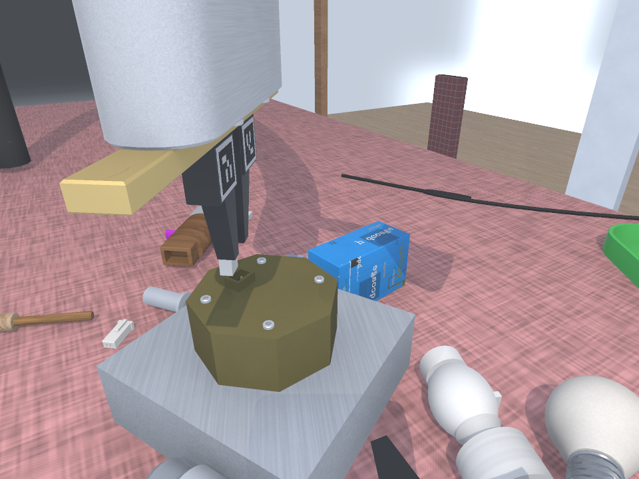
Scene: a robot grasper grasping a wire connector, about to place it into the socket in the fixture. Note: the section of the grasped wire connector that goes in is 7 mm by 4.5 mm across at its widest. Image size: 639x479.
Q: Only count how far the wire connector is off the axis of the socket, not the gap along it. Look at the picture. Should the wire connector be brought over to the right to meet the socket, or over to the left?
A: right
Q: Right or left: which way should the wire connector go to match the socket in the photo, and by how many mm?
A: Right, 3.7 mm
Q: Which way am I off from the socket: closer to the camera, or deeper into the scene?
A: Closer to the camera.
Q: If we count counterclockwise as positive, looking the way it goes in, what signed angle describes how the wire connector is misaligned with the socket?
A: 26°
